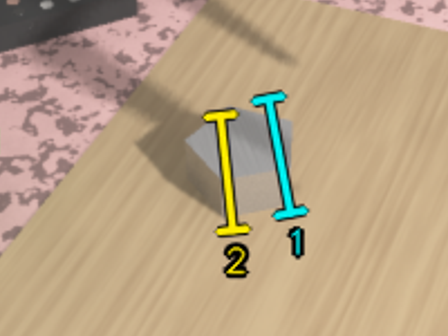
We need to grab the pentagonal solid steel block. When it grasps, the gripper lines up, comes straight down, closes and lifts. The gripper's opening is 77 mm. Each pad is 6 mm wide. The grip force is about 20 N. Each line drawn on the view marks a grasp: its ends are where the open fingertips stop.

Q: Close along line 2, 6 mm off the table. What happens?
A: It's held firmly, and lifts cleanly.
